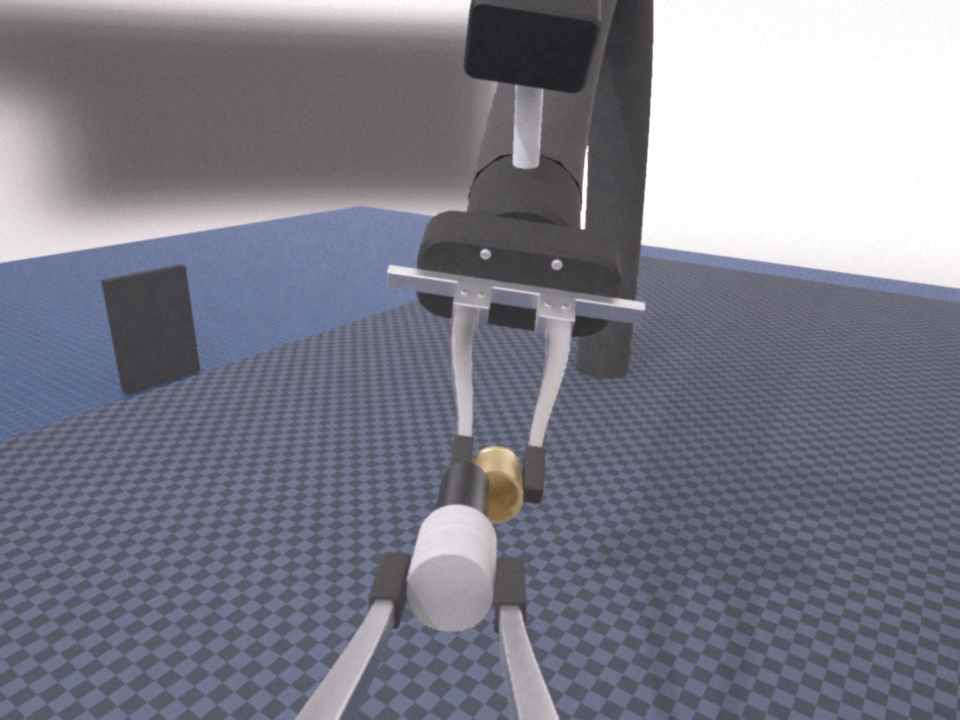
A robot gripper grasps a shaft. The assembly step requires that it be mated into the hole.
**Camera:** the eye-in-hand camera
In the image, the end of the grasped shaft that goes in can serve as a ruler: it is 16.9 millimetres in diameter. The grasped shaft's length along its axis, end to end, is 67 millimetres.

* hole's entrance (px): (494, 497)
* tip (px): (465, 485)
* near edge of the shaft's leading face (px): (467, 462)
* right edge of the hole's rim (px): (519, 500)
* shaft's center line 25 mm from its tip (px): (460, 517)
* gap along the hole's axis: 0.24 cm
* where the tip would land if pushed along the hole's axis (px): (465, 482)
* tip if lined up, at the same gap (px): (494, 500)
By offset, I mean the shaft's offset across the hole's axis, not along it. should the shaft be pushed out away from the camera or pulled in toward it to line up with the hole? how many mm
pushed out away from the camera, 4.9 mm
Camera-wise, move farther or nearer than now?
Farther
